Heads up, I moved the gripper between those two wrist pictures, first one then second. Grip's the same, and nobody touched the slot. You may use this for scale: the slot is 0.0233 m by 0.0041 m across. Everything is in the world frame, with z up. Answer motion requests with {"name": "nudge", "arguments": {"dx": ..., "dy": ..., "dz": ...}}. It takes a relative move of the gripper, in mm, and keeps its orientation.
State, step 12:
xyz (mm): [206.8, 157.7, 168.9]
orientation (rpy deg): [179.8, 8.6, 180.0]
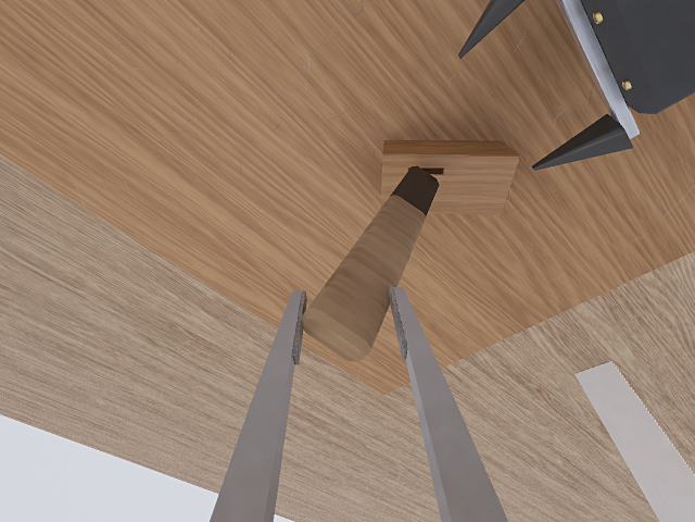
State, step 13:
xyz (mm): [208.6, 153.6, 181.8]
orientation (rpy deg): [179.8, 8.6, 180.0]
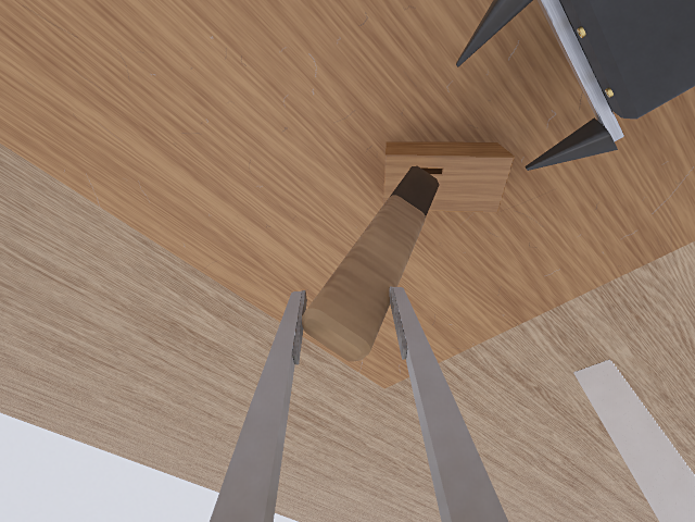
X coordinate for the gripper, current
208.6 mm
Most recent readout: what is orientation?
[179.8, 8.6, 180.0]
